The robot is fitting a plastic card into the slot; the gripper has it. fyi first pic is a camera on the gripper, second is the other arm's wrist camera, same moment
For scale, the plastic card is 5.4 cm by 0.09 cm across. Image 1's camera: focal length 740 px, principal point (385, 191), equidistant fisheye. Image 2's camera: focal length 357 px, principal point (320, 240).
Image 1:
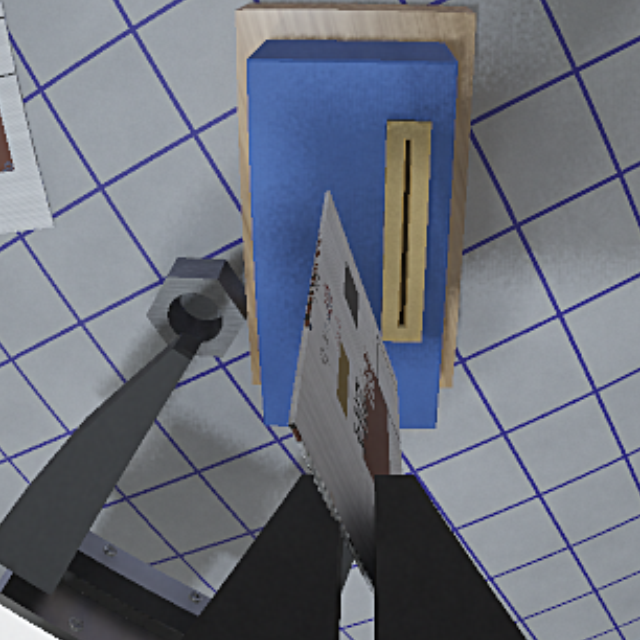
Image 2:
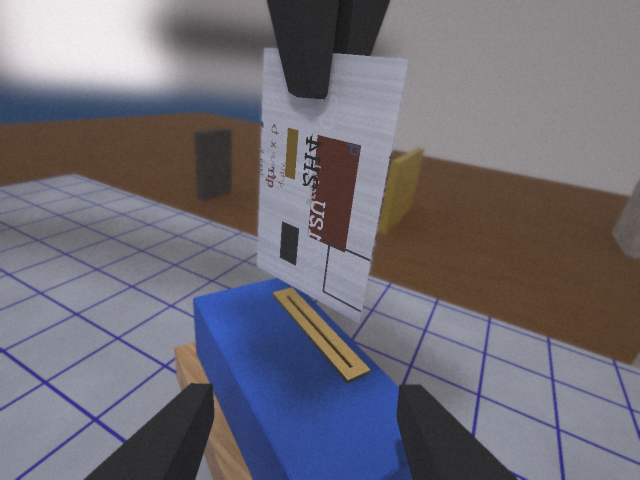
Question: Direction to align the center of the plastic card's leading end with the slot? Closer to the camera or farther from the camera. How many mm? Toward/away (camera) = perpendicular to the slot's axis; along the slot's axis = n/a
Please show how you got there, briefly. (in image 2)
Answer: Image 2: tip at (303, 291), slot at (315, 326)
Image 1: tip at (363, 292), slot at (405, 238)
Let g be the gap along the axis, d the offset away from image 2's camera, and s the offset to the right in image 2
s ≈ -6.7 mm
In image 2 it looks 12.8 mm out along the axis: 0.78 g + 0.63 d + 0.02 s = 12.8
In image 1 it looks 11.7 mm out along the axis: 0.39 g - 0.67 d + 0.63 s = 11.7
Solving: g = 24.3 mm, d = -9.6 mm
So: 9.6 mm farther
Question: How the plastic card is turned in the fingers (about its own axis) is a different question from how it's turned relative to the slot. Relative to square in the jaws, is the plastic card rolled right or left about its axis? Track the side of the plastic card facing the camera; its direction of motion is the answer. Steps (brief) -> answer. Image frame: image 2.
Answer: Across its tip, its midline runs from (259, 267) to (356, 321)
Square in the fingers, that would run from (274, 262) to (340, 329)
So it's rolled about 18° right
So: right
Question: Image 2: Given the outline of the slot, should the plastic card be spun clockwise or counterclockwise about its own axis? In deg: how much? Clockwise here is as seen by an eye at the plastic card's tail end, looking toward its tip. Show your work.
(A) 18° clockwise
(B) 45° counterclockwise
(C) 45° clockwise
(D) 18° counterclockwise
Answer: Across its tip, its midline runs from (259, 267) to (356, 321)
Matched to the slot, that would run from (274, 262) to (340, 329)
So it's rolled about 18° counterclockwise
So: A
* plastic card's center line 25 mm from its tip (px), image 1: (362, 346)
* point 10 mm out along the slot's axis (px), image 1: (407, 253)
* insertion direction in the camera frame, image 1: [-0.02, -0.33, 0.94]
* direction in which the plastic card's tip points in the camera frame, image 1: [-0.02, -0.33, 0.94]
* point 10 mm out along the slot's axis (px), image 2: (317, 308)
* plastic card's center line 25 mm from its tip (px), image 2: (309, 236)
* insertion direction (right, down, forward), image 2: [-0.10, 0.90, 0.43]
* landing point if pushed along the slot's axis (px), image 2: (298, 338)
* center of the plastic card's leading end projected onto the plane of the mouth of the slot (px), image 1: (364, 250)
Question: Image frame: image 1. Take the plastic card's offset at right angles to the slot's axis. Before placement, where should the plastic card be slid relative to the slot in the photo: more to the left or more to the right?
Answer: It should be slid more to the right.
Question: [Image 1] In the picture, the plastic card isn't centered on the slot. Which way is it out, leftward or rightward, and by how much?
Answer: Leftward, 11.2 mm
